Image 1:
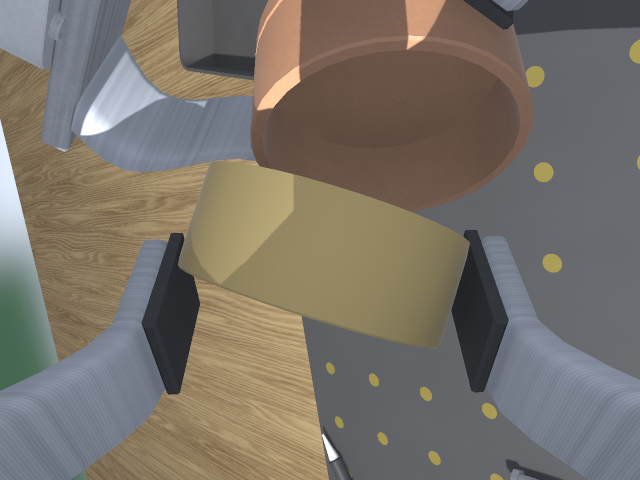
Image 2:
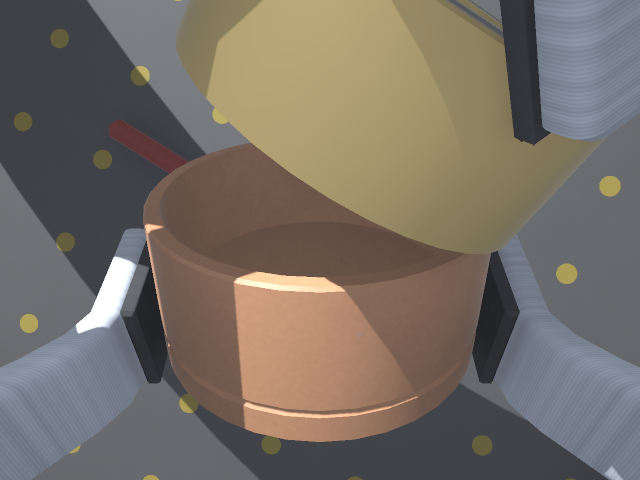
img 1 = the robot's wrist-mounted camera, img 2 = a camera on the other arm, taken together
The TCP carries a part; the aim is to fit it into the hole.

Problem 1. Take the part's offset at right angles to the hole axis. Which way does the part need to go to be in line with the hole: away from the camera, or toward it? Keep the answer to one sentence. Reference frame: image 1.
It needs to go away from the camera.

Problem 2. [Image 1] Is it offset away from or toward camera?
Toward

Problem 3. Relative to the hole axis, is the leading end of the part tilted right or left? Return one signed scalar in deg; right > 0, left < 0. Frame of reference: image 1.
20

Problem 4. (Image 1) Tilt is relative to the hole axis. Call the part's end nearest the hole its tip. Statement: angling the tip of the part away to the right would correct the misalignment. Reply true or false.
false

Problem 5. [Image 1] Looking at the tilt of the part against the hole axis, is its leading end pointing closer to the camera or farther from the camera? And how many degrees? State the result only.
Closer, 22°

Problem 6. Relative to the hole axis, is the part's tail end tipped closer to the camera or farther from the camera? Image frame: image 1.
Farther
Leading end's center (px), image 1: [338, 208]
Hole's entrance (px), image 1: [388, 147]
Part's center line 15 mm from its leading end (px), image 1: [310, 295]
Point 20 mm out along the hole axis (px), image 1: [396, 249]
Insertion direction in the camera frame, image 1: [-0.01, -0.89, 0.46]
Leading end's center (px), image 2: [357, 121]
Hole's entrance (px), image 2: [319, 190]
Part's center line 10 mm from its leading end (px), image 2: [406, 44]
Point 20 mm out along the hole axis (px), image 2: [319, 40]
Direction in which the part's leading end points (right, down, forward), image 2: [-0.49, 0.72, 0.49]
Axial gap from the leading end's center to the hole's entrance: 12.4 mm
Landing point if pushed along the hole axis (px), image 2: [354, 216]
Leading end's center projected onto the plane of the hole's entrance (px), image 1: [336, 147]
